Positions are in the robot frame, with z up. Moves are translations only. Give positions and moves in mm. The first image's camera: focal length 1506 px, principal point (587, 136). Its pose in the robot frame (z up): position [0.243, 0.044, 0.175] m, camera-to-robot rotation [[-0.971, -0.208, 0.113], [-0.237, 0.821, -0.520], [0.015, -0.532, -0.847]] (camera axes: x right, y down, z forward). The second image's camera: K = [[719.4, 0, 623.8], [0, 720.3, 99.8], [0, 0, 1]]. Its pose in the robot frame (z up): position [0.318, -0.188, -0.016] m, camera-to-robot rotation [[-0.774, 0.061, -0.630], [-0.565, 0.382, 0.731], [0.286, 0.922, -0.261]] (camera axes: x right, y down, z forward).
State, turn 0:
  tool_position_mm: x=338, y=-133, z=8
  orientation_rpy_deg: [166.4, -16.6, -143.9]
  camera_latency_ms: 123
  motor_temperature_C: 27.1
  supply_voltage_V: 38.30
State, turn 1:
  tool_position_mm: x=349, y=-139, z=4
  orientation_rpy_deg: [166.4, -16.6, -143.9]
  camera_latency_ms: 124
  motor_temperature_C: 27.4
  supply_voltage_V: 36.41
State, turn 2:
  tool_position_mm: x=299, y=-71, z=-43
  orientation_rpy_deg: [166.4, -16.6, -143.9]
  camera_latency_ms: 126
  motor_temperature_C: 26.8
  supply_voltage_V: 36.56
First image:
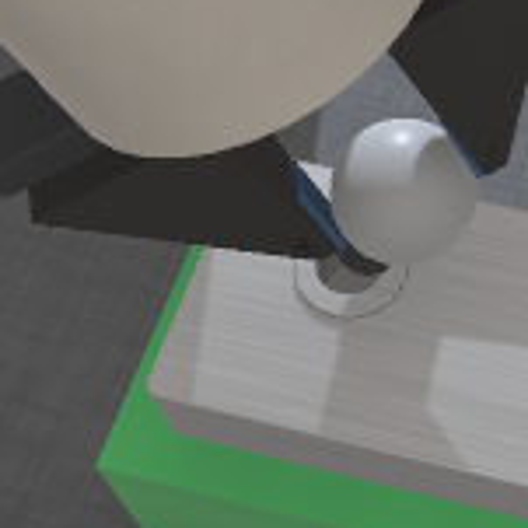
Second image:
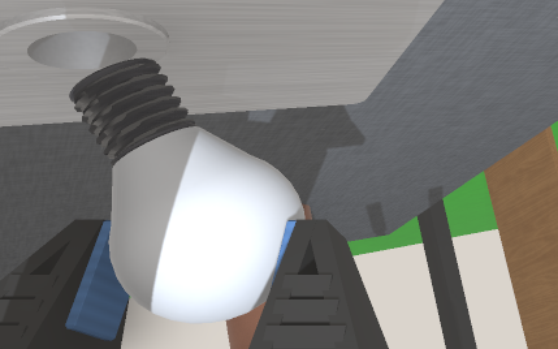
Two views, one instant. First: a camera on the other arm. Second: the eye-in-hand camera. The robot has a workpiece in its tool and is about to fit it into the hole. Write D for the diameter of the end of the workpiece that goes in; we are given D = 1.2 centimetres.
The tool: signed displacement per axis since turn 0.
x=-39, y=62, z=-51

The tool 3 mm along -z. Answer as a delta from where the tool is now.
x=0, y=0, z=-3
